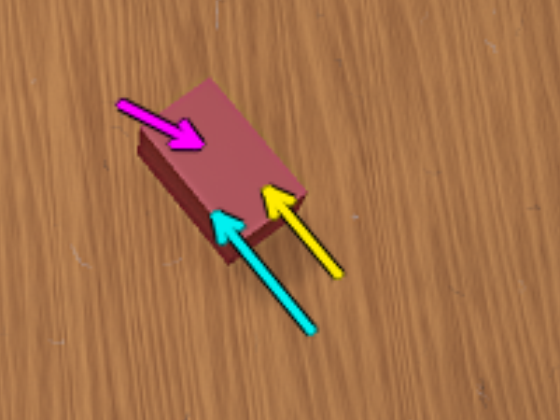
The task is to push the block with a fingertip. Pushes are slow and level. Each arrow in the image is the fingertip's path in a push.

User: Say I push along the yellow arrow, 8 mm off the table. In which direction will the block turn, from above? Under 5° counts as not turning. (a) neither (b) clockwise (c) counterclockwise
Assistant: c
